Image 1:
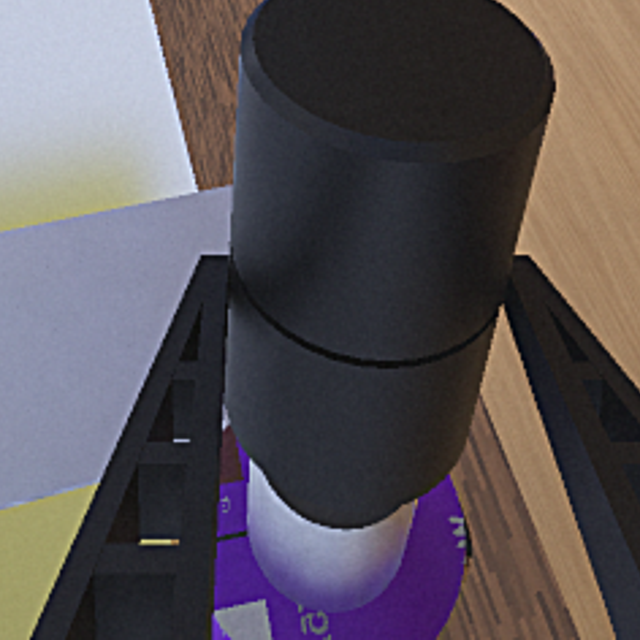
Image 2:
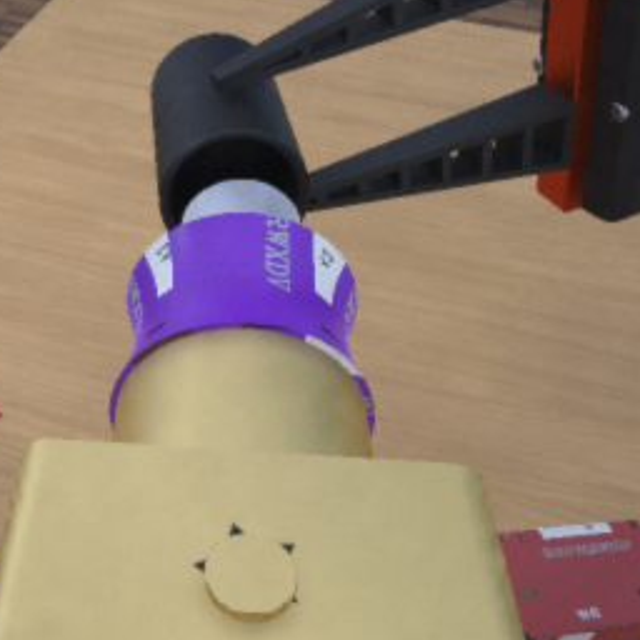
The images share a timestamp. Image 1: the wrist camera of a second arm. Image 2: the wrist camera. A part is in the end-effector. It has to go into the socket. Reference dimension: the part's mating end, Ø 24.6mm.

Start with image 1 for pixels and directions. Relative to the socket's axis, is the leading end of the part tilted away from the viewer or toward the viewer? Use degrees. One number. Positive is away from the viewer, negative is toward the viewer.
-7.0

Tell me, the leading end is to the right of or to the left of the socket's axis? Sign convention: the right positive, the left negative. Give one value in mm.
0.0
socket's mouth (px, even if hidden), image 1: [346, 386]
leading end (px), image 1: [339, 437]
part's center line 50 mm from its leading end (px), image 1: [317, 583]
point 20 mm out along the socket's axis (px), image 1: [333, 475]
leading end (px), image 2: [240, 227]
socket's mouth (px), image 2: [234, 200]
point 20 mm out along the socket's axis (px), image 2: [245, 251]
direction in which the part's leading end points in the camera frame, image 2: [0.10, -0.64, 0.76]
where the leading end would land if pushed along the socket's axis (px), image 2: [234, 200]
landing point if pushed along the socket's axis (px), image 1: [346, 386]
